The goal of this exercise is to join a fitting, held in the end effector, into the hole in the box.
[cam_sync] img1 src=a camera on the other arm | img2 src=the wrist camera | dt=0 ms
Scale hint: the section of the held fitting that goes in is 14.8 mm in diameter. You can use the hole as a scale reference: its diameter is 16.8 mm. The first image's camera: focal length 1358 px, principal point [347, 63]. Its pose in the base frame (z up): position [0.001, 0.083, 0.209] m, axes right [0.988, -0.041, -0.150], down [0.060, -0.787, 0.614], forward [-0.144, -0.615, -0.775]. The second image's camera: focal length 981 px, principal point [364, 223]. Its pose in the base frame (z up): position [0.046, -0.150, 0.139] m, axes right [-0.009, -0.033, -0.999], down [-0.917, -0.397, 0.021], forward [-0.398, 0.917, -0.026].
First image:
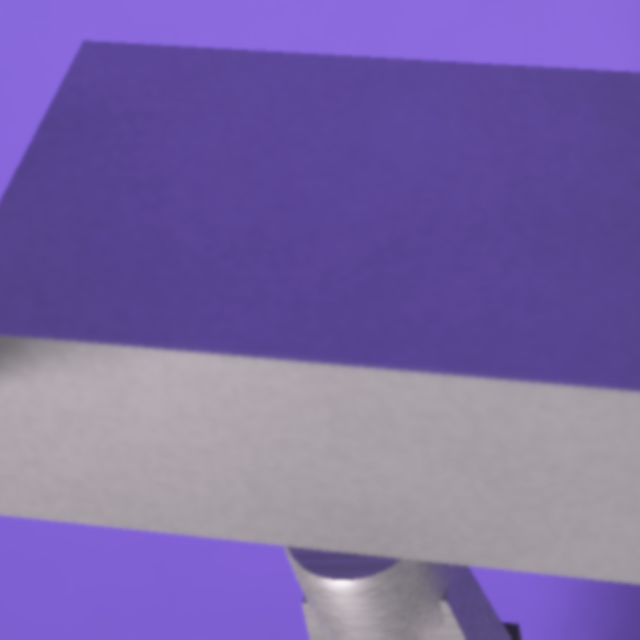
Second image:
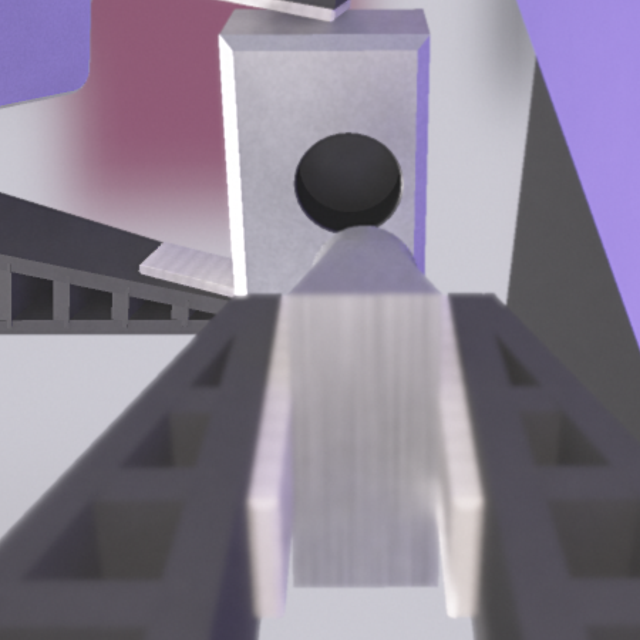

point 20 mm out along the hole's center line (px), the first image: [394, 510]
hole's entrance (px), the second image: [348, 184]
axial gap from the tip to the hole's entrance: 25 mm
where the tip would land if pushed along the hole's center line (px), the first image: [345, 333]
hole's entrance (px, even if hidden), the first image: [389, 360]
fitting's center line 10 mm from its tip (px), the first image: [380, 577]
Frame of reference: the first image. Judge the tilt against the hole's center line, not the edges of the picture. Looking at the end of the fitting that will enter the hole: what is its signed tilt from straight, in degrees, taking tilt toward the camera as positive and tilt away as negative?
-2°
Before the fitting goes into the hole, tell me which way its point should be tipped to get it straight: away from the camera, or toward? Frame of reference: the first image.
Toward
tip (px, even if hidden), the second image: [364, 277]
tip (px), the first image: [355, 514]
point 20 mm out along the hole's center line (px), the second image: [347, 236]
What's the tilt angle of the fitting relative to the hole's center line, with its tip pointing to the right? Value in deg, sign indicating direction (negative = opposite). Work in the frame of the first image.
-12
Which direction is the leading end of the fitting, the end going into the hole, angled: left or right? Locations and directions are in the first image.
left
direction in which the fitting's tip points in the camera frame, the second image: [0.00, -0.19, 0.98]
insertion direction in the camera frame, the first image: [-0.04, -0.81, -0.59]
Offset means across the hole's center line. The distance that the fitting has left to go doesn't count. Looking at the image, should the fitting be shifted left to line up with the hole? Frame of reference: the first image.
No
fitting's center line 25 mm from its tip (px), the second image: [364, 333]
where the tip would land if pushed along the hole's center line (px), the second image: [364, 208]
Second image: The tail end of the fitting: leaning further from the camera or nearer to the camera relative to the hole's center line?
nearer
